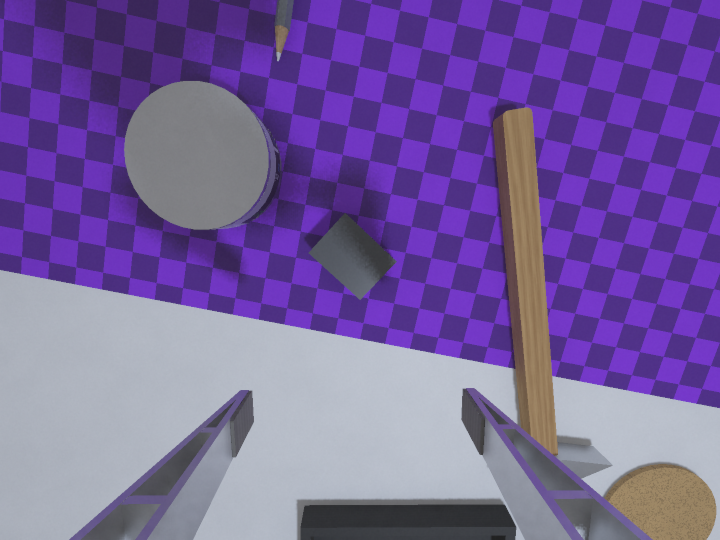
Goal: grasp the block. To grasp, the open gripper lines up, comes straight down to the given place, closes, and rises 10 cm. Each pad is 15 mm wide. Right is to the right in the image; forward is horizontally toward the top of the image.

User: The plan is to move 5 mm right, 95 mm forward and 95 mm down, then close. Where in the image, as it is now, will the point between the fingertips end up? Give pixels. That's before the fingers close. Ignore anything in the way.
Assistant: (365, 194)

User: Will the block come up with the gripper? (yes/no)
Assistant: no

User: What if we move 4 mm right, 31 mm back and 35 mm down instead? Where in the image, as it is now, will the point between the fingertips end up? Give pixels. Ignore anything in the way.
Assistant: (364, 422)

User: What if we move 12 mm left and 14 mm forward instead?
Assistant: (330, 374)

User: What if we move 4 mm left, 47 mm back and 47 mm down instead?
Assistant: (350, 434)

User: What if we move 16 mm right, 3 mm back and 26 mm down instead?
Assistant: (389, 382)

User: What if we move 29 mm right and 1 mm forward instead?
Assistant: (425, 402)

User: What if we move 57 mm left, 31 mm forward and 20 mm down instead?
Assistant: (236, 320)

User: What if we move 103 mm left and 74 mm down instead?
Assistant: (198, 342)

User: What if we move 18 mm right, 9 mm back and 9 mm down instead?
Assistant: (396, 411)
